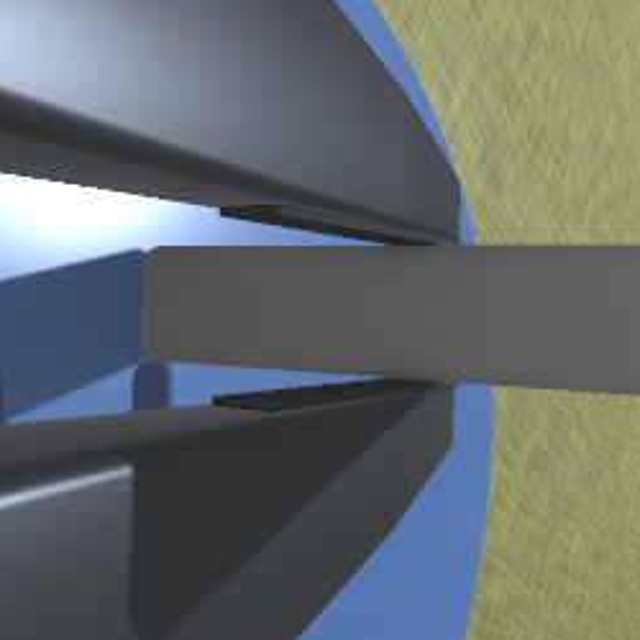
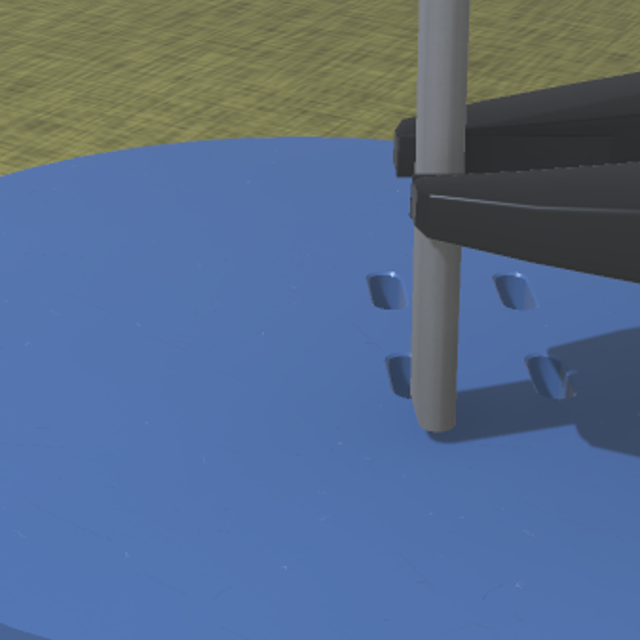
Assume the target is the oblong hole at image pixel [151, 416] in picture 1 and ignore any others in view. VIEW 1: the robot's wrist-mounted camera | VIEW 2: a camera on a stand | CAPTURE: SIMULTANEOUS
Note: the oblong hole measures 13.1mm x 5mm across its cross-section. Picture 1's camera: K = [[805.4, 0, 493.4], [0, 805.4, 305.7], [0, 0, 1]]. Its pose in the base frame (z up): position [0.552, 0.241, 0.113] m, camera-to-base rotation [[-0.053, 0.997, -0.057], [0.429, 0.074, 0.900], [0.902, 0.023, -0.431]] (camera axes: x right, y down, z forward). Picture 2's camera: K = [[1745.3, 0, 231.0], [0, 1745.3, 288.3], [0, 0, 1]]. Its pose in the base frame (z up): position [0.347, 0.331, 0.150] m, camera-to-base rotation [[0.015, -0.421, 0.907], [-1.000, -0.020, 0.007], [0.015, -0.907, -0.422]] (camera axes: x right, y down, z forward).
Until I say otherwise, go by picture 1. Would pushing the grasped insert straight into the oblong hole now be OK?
No. Swing the grasped insert's rear end 2° toward the camera, pivoting on its tip. Shift the grasped insert 13 mm down in the image and 3 mm away from the camera. Then slide it straight in.
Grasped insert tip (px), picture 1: (158, 303)
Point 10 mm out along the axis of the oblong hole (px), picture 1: (218, 424)
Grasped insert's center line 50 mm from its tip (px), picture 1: (592, 318)
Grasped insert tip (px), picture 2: (432, 407)
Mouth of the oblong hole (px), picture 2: (408, 375)
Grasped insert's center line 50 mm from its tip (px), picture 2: (442, 38)
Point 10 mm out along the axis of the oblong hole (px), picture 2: (413, 309)
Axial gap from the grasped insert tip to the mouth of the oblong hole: 2 mm
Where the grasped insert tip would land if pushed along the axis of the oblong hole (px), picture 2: (431, 420)
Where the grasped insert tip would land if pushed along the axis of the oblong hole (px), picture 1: (146, 303)
